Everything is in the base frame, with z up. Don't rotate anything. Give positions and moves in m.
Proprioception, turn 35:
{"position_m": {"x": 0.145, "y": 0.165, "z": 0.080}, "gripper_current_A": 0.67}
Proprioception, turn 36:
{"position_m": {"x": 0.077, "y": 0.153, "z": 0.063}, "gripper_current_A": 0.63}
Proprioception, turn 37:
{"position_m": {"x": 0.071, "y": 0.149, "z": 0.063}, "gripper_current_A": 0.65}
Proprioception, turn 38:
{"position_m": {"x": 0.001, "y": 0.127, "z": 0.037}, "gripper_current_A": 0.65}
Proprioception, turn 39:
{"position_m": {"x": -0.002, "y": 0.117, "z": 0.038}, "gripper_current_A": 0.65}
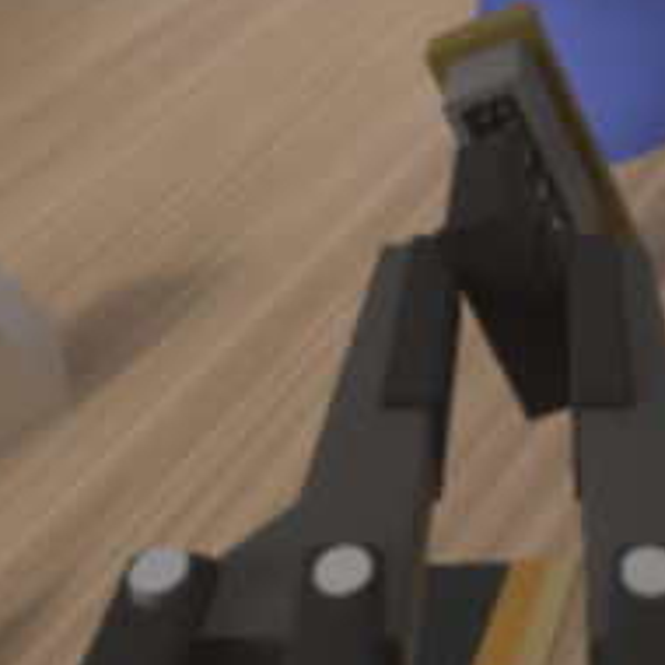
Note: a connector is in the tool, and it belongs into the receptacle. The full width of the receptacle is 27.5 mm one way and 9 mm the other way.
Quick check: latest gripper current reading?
0.65 A
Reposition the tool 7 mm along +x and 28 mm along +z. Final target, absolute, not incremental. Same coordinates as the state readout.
{"x": 0.005, "y": 0.117, "z": 0.066}
